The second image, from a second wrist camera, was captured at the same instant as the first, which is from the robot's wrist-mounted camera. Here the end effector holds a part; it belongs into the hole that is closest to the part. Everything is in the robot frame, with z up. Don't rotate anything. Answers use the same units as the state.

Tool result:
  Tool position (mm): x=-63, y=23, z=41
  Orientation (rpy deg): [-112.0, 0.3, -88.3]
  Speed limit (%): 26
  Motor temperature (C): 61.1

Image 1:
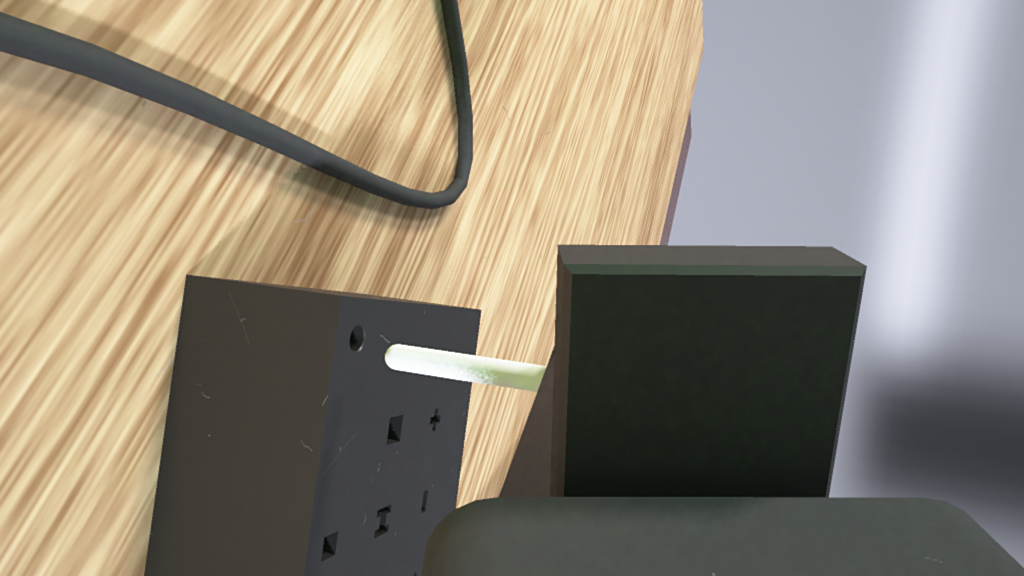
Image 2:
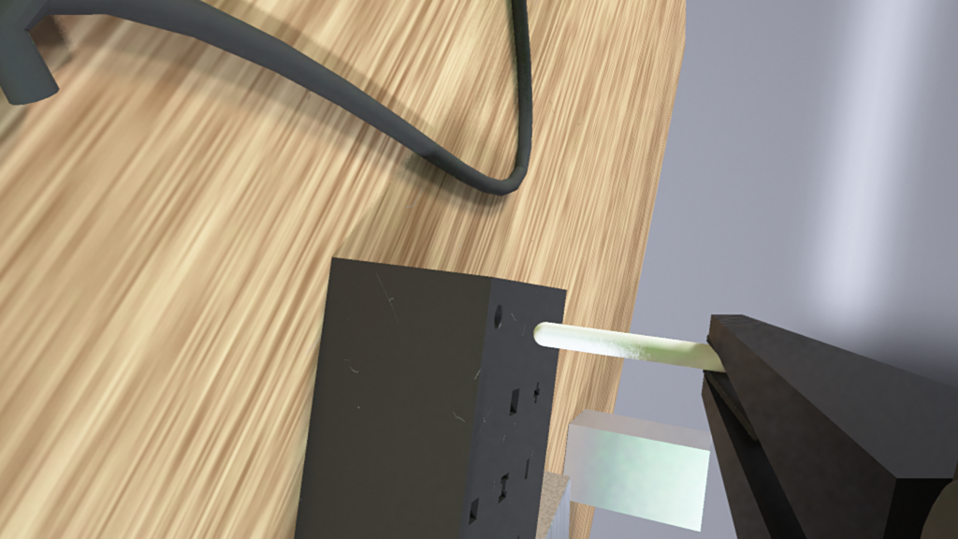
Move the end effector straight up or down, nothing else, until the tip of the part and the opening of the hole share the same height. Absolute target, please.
x=-63, y=23, z=32
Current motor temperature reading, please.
61.1 C
